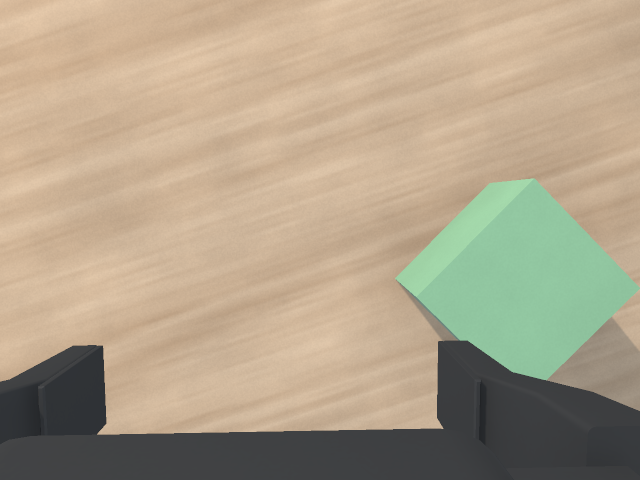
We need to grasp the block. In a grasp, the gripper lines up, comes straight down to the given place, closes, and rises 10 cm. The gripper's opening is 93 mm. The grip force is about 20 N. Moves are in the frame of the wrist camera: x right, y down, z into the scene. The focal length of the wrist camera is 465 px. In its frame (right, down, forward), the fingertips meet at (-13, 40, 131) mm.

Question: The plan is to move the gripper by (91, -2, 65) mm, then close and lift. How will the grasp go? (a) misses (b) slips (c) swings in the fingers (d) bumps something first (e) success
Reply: b

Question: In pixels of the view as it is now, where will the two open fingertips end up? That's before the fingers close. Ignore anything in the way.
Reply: (393, 330) and (612, 328)

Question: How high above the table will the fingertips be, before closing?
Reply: 13 mm

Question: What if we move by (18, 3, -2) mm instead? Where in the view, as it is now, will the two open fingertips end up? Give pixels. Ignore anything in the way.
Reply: (168, 396) and (502, 391)

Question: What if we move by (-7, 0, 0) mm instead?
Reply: (80, 384) and (413, 379)

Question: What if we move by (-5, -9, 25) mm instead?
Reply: (124, 333) and (403, 330)
